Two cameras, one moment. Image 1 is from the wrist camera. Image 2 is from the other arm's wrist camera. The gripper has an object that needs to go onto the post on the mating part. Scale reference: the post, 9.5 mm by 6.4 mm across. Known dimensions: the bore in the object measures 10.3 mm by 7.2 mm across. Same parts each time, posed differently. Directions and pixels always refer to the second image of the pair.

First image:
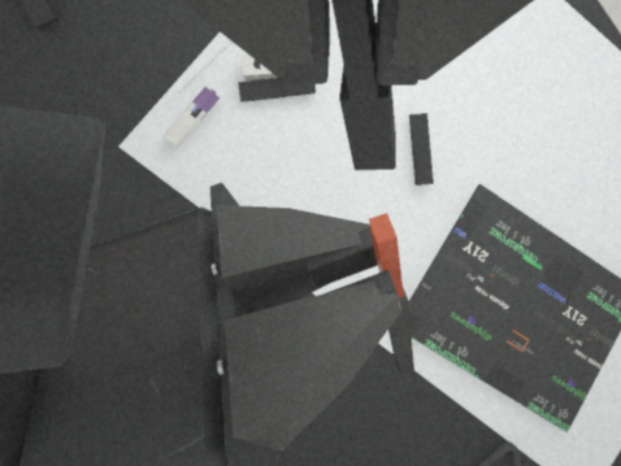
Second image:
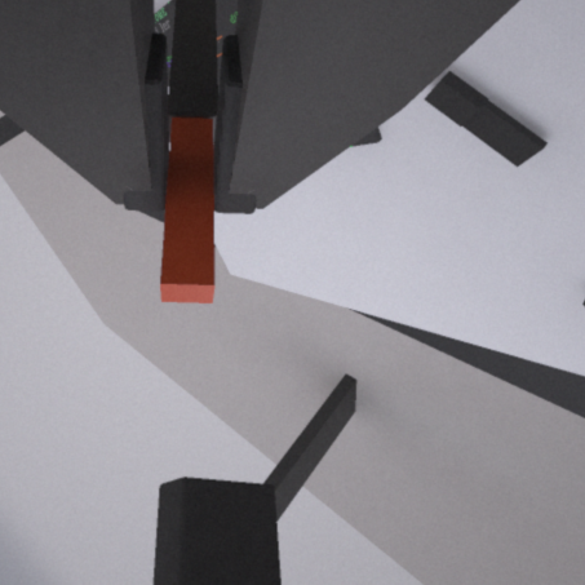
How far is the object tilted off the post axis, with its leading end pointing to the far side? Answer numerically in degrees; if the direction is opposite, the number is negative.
0
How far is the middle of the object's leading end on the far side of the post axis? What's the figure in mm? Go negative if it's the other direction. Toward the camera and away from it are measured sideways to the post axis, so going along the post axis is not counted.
3
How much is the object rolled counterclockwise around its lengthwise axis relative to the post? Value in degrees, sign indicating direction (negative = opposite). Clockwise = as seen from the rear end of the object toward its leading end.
-20
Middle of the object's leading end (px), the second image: [215, 484]
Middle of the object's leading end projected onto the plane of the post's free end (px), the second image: [213, 301]
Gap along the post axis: 30 mm

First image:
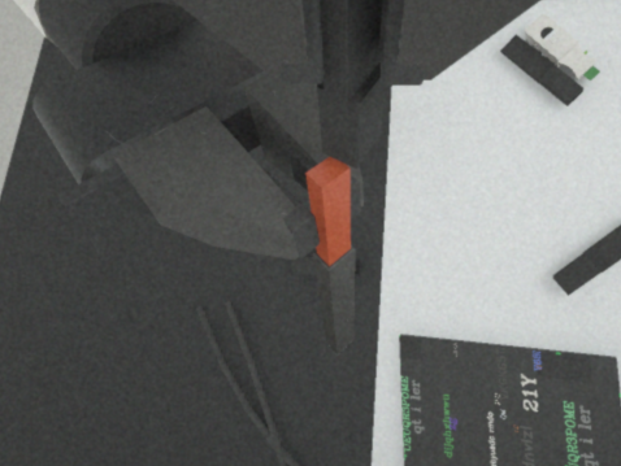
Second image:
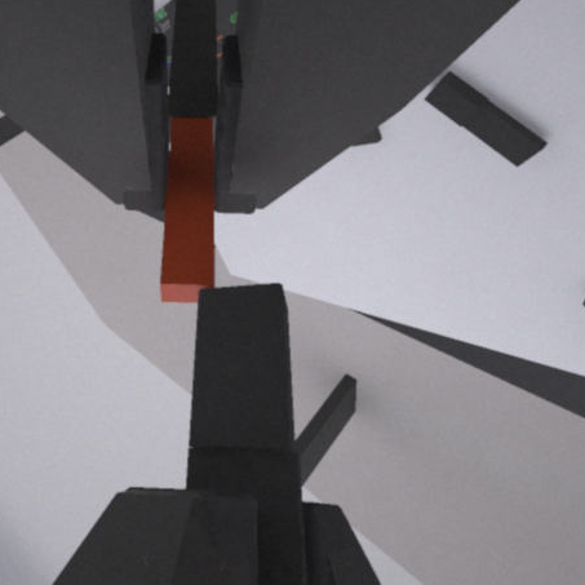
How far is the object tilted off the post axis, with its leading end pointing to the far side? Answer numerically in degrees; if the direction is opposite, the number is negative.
-3
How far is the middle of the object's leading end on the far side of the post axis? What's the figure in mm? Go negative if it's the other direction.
-1
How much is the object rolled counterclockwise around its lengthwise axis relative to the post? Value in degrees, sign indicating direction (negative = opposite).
18
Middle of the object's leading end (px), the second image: [244, 299]
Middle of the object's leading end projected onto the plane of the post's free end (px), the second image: [244, 290]
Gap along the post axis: 2 mm

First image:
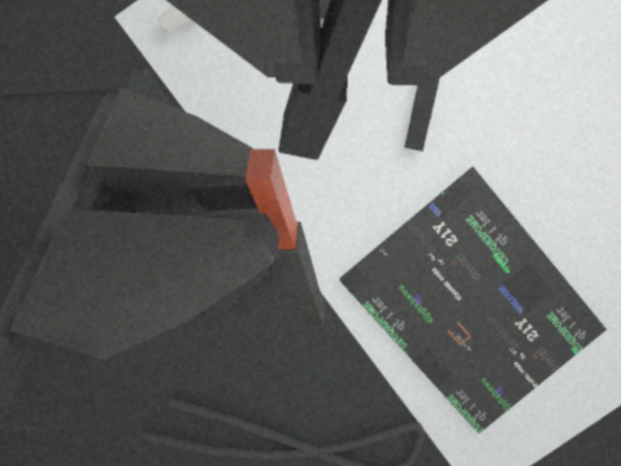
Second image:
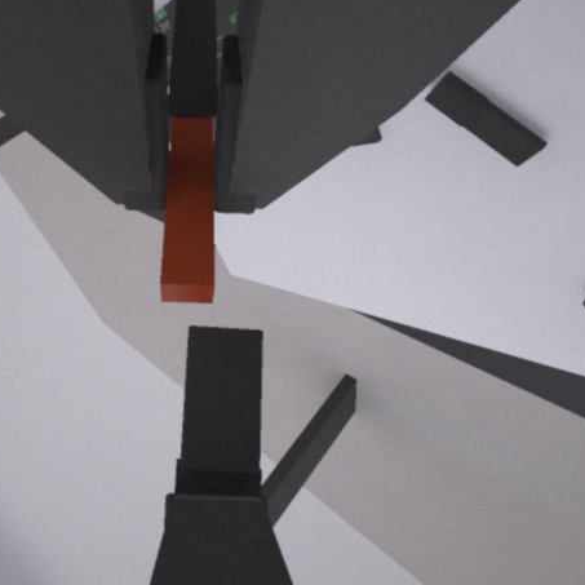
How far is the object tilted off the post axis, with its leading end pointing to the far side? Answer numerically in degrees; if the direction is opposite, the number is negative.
-20
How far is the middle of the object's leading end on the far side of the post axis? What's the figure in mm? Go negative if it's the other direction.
10
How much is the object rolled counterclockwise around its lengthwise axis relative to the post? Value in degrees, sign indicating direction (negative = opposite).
-1
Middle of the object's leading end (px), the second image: [223, 330]
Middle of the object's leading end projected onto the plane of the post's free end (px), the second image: [223, 320]
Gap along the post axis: 2 mm
